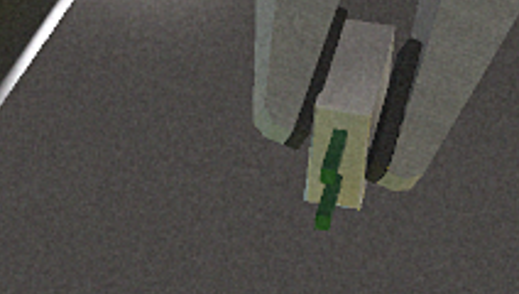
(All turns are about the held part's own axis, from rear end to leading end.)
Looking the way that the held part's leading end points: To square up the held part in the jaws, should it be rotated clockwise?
no
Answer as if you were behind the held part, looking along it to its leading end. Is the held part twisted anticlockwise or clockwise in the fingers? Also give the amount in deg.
18.5 degrees clockwise
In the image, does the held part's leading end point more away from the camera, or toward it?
toward
